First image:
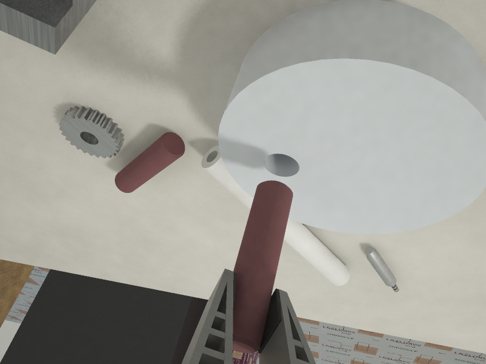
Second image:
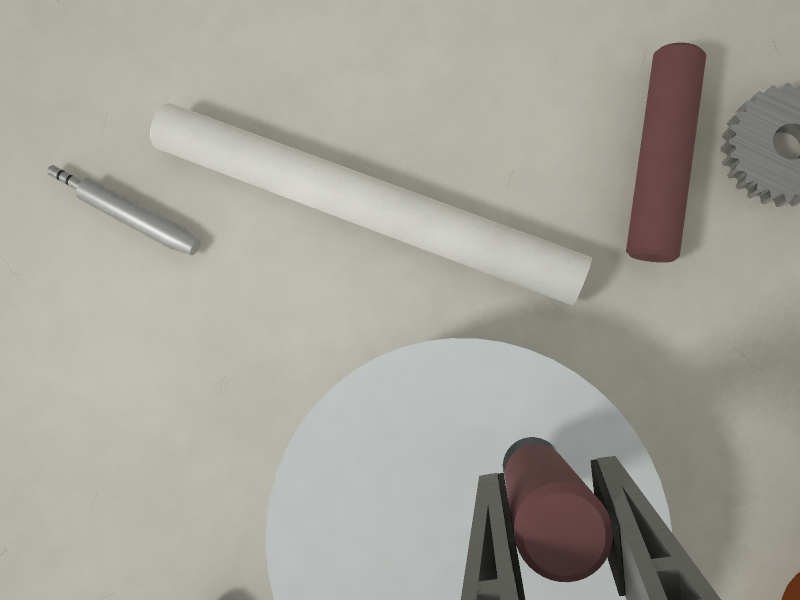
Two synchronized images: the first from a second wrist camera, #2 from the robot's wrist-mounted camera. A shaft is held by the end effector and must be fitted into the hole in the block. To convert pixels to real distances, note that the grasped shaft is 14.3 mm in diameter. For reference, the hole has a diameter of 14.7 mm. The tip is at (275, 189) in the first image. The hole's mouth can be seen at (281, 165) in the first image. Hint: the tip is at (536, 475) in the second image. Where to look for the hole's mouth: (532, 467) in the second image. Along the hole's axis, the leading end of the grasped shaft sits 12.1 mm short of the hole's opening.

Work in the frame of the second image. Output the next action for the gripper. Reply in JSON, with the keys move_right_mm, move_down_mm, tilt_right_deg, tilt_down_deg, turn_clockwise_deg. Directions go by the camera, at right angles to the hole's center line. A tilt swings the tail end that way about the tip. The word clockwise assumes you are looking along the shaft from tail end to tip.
{"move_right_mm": 0.0, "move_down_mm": -0.1, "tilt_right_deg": 0, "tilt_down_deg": 0, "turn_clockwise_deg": 0}

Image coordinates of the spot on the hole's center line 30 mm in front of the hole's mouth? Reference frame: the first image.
(265, 229)

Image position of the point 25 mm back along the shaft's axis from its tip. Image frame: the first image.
(261, 246)

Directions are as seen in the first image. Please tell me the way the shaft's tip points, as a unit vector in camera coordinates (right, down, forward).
[0.24, -0.79, 0.56]

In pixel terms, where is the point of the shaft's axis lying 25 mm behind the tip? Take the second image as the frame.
(544, 493)

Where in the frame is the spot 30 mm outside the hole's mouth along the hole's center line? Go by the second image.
(541, 486)

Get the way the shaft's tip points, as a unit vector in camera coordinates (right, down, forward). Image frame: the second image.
[0.12, 0.10, 0.99]

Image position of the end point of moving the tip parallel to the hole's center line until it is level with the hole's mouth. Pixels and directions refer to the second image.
(532, 467)

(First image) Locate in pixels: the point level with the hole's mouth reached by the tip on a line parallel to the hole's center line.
(281, 165)

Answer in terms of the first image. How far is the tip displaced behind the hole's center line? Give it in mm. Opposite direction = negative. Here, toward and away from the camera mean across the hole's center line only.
-0.1

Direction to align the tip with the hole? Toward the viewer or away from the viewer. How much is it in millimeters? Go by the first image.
0.1 mm away
